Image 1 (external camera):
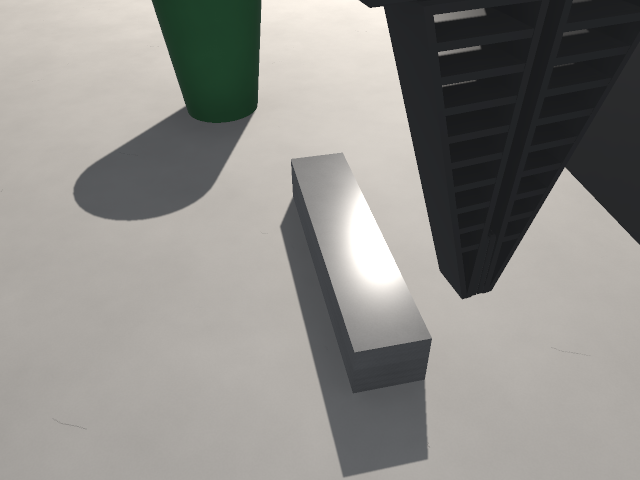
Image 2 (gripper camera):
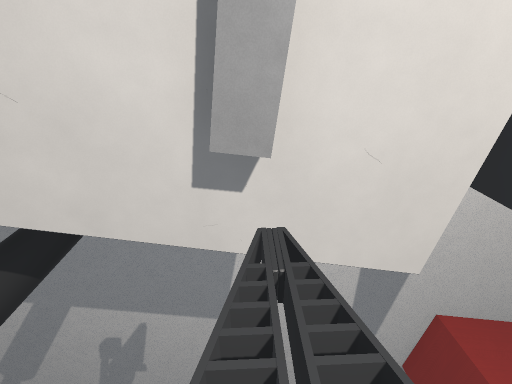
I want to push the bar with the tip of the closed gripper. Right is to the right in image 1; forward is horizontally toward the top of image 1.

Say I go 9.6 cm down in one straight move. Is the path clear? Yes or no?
No
